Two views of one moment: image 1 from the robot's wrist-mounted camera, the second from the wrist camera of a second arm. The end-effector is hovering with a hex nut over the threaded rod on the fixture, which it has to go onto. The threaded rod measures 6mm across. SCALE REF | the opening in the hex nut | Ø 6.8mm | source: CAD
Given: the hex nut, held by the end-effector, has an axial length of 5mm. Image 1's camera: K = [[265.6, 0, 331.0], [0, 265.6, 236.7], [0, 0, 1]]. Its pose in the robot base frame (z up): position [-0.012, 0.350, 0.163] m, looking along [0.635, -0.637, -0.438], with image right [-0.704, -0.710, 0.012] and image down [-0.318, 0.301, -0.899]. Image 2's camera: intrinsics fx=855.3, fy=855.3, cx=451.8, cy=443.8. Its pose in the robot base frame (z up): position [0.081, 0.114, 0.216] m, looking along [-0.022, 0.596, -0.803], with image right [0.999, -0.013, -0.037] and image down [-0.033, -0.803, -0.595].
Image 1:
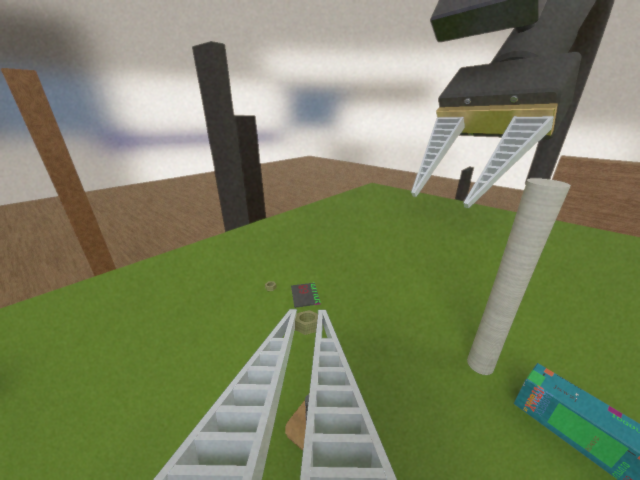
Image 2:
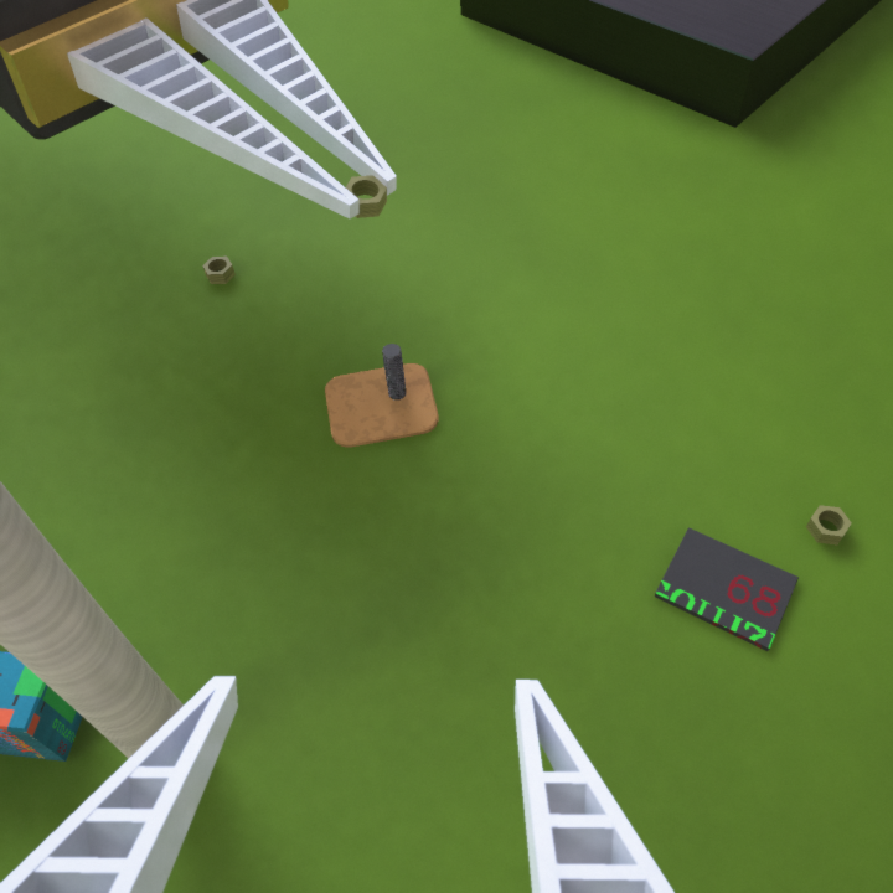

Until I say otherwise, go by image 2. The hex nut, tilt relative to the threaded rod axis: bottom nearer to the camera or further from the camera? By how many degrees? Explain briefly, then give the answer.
If it were straight, the hex nut would be seen about 53° from end-on
It's seen about 46° from end-on
Its back end leans 53 - 46 = 7° nearer to the camera, so its bottom points further from the camera
Answer: Further, 7°
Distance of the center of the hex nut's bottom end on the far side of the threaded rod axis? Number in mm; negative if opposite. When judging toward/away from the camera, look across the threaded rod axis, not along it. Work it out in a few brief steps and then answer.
Image 2: bottom at (365, 204), threaded rod at (391, 350)
Image 1: bottom at (307, 327), threaded rod at (310, 398)
Let g be the gap along the axis, d the offset away from image 2's camera, and s the offset to the right in image 2
s ≈ -1.5 mm
In image 2 it looks 37.8 mm out along the axis: 0.68 g + 0.73 d = 37.8
In image 1 it looks 26.8 mm out along the axis: 0.54 g - 0.61 d + 0.58 s = 26.8
Solving: g = 53.5 mm, d = 2.0 mm
Answer: 2.0
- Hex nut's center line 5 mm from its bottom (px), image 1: (307, 317)
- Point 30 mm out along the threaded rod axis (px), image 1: (308, 359)
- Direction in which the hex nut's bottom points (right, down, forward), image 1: [-0.01, 0.96, 0.29]
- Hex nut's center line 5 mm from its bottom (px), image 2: (365, 189)
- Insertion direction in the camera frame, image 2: [0.04, 0.59, 0.80]
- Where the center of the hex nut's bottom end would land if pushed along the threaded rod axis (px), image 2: (385, 346)
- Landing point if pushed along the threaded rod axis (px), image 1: (310, 403)
